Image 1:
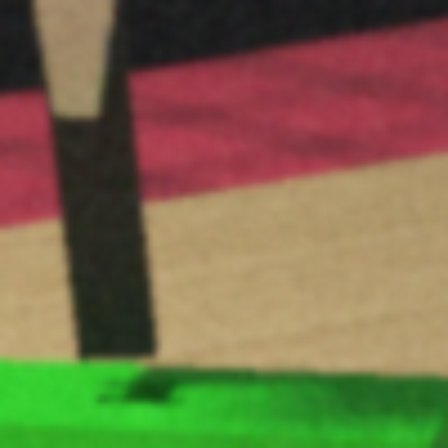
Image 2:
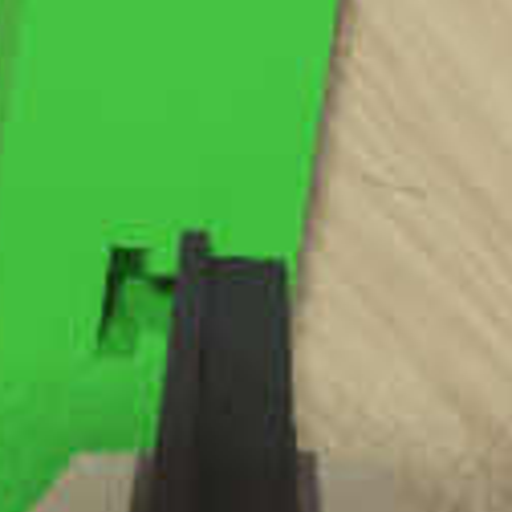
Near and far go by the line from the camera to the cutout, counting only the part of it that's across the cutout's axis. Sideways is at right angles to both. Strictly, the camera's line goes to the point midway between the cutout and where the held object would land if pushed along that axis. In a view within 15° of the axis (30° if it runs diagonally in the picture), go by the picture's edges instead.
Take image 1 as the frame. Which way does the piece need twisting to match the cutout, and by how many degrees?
Clockwise, 8.9°
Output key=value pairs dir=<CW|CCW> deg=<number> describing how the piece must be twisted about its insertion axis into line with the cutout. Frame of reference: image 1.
dir=CW deg=8.9
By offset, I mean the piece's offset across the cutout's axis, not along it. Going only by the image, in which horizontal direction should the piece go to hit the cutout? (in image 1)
Rightward
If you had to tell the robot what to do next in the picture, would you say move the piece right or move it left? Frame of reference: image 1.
I'd say move it right.
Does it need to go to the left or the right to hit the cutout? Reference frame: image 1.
right
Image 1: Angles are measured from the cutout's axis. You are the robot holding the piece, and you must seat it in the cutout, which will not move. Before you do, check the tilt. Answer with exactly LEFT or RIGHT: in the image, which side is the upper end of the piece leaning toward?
LEFT
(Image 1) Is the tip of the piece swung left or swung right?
It's swung right.
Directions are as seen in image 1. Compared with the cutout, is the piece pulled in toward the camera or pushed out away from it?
Pushed out
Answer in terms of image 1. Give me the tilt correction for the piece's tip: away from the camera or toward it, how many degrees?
Toward the camera, 15.1°
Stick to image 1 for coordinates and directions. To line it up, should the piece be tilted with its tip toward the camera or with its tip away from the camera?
Tilt it 15.1° with its tip toward the camera.
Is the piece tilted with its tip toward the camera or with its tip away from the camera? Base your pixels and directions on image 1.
It's tilted 15.1° with its tip away from the camera.
